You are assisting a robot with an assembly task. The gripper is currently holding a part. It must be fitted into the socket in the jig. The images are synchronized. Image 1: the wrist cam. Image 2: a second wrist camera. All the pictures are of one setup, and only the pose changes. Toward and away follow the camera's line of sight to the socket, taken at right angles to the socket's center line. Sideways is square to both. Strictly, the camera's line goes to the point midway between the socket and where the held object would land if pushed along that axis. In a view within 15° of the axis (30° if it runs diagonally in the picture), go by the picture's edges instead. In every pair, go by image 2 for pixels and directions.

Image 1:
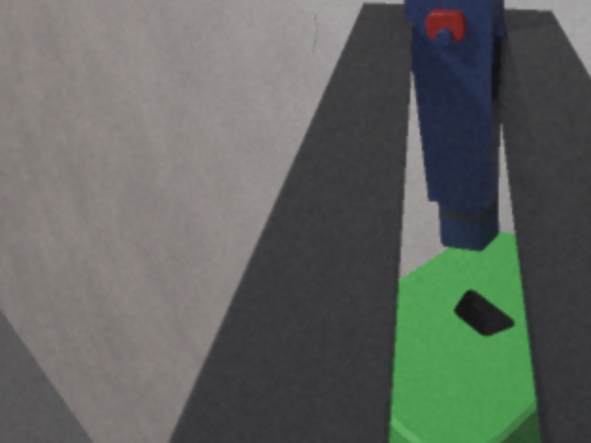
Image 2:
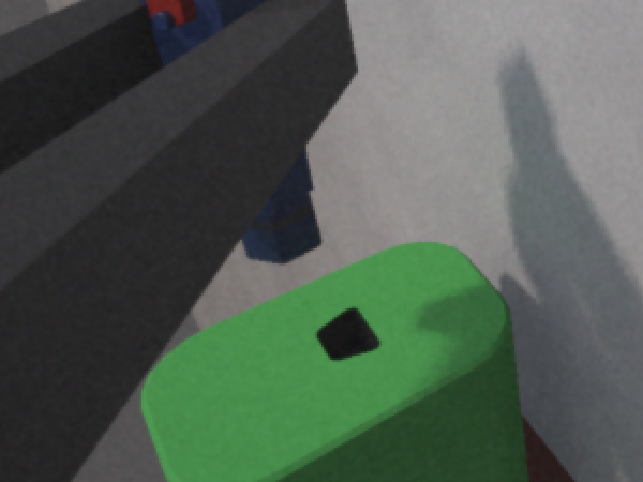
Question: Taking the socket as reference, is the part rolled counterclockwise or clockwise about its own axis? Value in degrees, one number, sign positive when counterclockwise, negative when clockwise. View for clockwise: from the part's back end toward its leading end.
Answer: 29
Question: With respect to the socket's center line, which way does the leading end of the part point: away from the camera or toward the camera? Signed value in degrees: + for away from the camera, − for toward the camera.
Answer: -7
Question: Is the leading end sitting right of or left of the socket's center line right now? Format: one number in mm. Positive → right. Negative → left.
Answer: -4

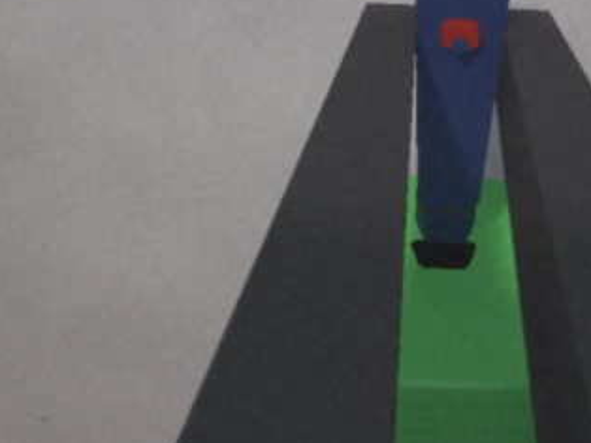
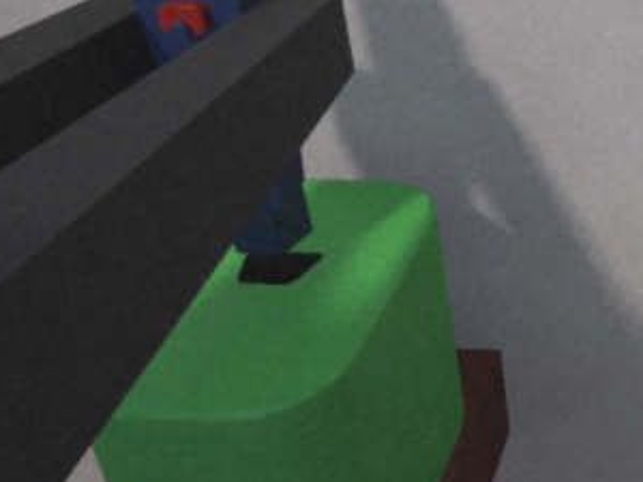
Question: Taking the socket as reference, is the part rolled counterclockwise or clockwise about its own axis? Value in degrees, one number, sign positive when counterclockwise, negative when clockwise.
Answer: 0
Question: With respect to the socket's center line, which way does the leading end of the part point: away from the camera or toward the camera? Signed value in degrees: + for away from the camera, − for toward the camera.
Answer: 0
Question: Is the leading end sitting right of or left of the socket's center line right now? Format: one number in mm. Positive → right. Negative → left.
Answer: 0

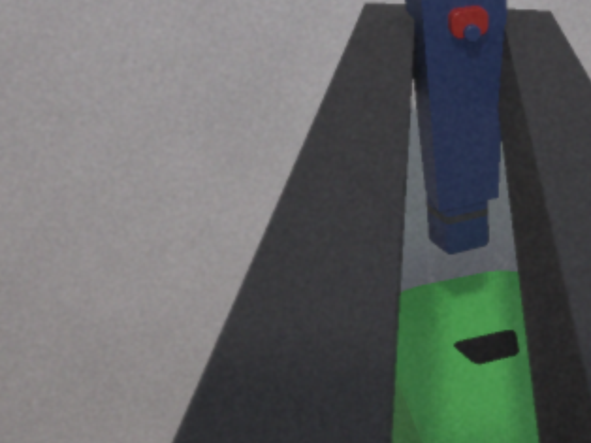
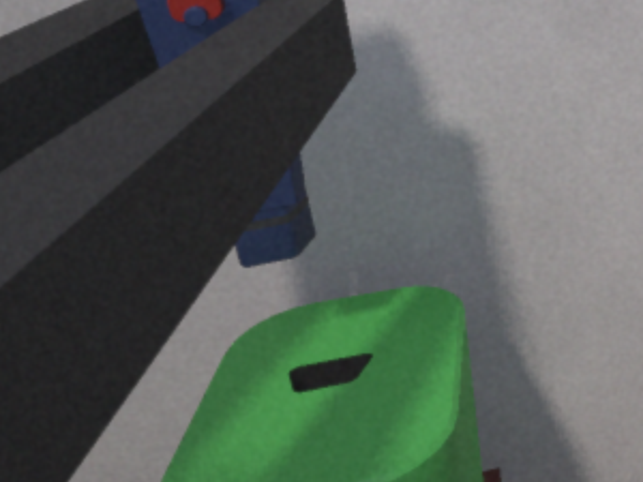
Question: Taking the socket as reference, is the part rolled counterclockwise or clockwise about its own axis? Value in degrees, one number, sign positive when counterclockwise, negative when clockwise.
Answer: 1
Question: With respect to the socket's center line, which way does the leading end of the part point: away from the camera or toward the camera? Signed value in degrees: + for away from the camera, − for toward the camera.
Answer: 4
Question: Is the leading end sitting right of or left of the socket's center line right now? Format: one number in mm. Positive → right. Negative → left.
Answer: -3
